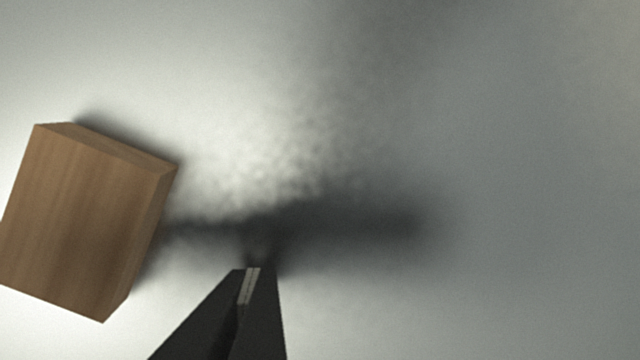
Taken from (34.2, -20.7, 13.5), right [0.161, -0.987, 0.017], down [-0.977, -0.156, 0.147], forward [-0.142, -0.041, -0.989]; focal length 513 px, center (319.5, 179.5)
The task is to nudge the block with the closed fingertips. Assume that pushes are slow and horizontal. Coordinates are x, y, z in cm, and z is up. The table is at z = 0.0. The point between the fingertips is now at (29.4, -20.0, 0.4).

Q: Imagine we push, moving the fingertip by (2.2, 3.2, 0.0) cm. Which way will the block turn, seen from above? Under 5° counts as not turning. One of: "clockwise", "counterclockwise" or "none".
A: counterclockwise

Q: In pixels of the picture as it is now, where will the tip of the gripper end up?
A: (141, 178)
